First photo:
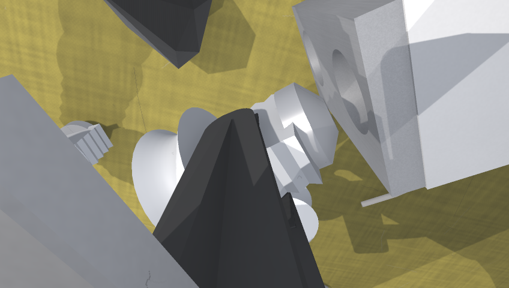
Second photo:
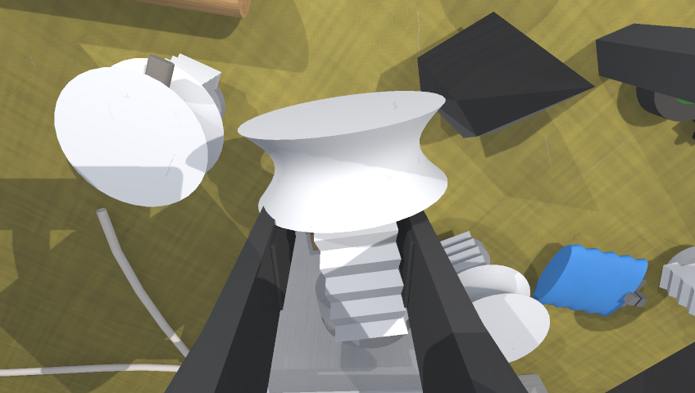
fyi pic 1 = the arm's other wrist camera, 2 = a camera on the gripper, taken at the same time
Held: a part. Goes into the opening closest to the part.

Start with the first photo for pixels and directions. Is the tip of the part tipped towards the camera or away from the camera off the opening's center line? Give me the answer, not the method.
towards
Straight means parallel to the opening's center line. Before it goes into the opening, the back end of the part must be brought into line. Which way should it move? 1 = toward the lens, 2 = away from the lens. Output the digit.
1
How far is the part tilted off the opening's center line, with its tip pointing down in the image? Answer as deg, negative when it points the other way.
-5
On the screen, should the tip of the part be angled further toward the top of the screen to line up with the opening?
No
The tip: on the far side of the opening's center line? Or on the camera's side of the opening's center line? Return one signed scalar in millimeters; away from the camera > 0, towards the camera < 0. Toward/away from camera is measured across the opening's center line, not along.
-10.0
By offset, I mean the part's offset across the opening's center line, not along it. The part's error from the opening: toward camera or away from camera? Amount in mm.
Toward camera, 10.0 mm.
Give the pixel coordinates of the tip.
[330, 114]
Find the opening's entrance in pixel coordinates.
[348, 93]
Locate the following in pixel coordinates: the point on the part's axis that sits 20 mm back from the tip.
[276, 140]
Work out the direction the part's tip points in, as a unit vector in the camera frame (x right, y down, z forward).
[0.86, -0.41, -0.31]
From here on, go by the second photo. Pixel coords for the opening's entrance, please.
[366, 310]
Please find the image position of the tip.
[370, 314]
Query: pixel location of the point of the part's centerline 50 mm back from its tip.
[347, 160]
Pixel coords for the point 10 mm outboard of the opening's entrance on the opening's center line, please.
[367, 288]
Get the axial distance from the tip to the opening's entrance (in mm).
9.7 mm
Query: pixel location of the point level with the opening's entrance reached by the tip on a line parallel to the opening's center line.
[369, 335]
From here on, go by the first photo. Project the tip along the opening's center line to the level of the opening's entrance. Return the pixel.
[360, 103]
